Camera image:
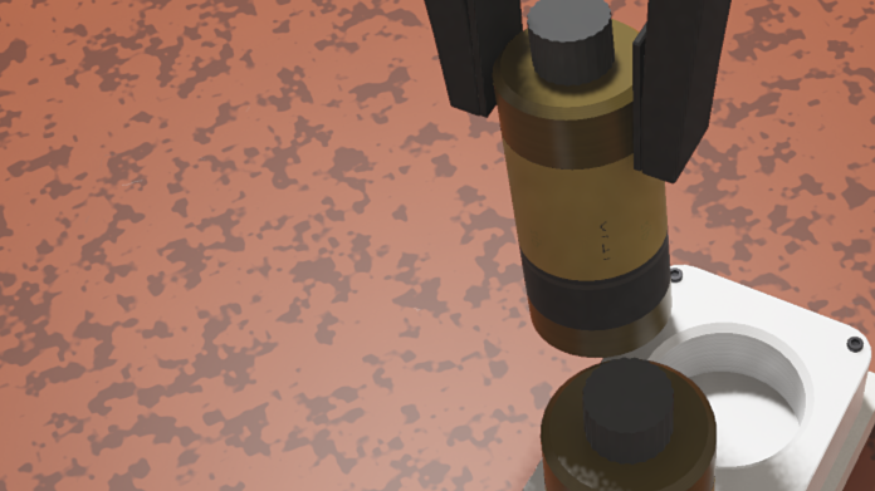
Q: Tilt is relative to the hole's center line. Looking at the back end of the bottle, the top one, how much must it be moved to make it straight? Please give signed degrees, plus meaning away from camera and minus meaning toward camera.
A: -7.2°
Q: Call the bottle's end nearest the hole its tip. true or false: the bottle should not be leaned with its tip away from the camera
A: false
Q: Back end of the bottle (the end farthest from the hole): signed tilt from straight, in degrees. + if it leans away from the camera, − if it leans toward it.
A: 7.2°
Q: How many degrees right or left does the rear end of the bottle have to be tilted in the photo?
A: 3.3° right.
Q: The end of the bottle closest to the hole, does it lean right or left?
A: It leans right.
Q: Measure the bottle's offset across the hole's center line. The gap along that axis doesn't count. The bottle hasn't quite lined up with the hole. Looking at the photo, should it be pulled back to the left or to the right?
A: It should be pulled back to the right.
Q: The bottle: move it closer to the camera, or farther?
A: Closer
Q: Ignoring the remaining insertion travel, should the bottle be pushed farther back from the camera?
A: No.
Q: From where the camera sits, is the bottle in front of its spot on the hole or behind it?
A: behind
